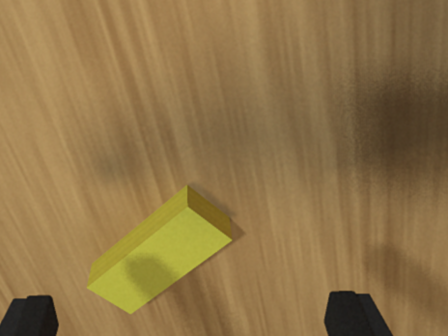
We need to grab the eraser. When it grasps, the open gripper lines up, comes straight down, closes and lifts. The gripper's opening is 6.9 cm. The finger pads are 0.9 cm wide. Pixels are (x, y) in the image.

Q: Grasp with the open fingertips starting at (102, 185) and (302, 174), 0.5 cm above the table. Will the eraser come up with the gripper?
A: No.
